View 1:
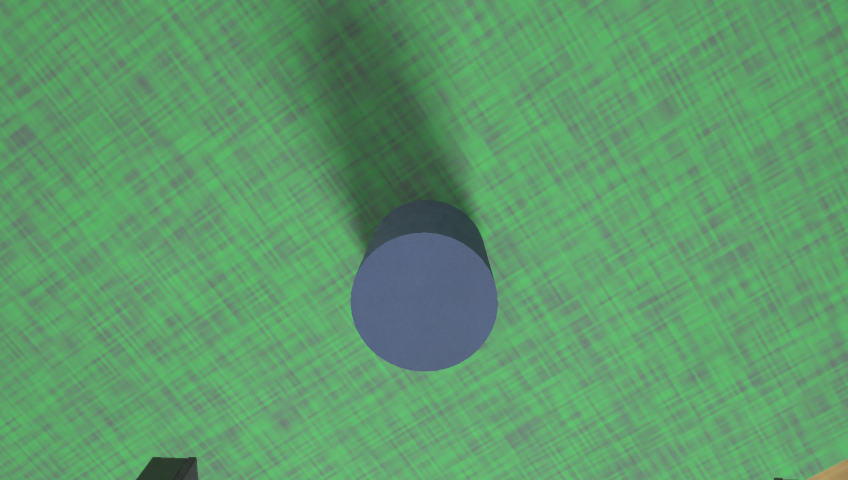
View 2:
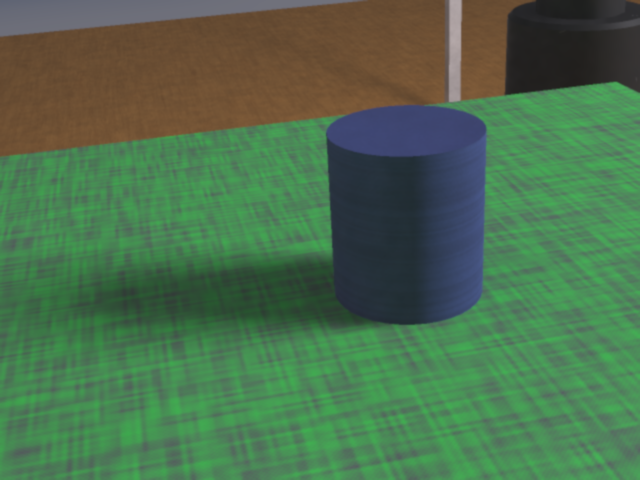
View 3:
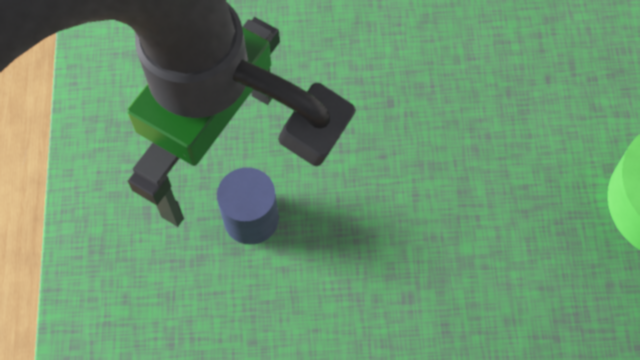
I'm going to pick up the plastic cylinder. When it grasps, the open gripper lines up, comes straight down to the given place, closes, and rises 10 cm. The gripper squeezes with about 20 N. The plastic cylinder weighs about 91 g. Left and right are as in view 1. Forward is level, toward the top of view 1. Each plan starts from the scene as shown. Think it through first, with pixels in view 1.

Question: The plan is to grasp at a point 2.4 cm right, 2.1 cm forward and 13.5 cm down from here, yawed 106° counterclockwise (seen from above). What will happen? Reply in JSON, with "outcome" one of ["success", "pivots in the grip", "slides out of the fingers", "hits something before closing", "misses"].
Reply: Open fingertips: (488, 92) and (547, 354)
Their height above the table: 0.9 cm
Way in: clear.
Between the pads: nothing. They close 0.7 cm to the side of it.
Answer: {"outcome": "misses"}

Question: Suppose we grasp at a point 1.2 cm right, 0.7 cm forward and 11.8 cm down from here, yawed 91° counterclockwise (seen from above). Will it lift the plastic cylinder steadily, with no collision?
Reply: Open fingertips: (485, 406) and (498, 127)
Their height above the table: 2.6 cm
Way in: clear.
The fingers overlap it by 2.9 cm from their tips.
They meet a corner or a slope.
That's too steep for friction to hold.
Answer: No

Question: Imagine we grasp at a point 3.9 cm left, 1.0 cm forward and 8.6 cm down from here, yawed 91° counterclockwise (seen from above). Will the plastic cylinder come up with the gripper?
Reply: Open fingertips: (346, 444) and (340, 125)
Their height above the table: 5.7 cm
Way in: clear.
Between the pads: nothing. They close 0.3 cm short of it.
Answer: No.

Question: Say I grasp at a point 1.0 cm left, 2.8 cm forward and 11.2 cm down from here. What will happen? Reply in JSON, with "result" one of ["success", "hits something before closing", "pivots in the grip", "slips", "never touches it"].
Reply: Open fingertips: (280, 220) and (586, 229)
Their height above the table: 3.1 cm
Way in: clear.
The fingers overlap it by 2.3 cm from their tips.
They meet a corner or a slope.
That's too steep for friction to hold.
Answer: {"result": "slips"}

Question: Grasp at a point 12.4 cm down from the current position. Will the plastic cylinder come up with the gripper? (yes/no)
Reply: Open fingertips: (318, 284) and (601, 292)
Their height above the table: 2.0 cm
Way in: clear.
The fingers overlap it by 3.5 cm from their tips.
Width at the pads: 4.8 cm
Once gripped, the pads press on it head-on.
Weight: about 91 g
Center of mass: (425, 278), 0.6 cm horizontally from the middle of where it's gripped
The pads can hold that.
Answer: yes

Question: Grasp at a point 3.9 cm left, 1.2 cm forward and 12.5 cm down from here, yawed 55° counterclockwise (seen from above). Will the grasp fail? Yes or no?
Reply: Open fingertips: (280, 361) and (442, 140)
Their height above the table: 1.9 cm
Way in: clear.
The fingers overlap it by 3.6 cm from their tips.
They only catch its edge, so the first finger pushes it aside.
Answer: Yes

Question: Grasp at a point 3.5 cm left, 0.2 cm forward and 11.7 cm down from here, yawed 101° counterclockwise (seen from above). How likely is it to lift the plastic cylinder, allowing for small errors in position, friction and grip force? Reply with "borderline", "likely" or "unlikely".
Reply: Open fingertips: (335, 145) and (393, 417)
Their height above the table: 2.7 cm
Way in: clear.
The fingers overlap it by 2.8 cm from their tips.
They only catch its edge, so the first finger pushes it aside.
Answer: unlikely
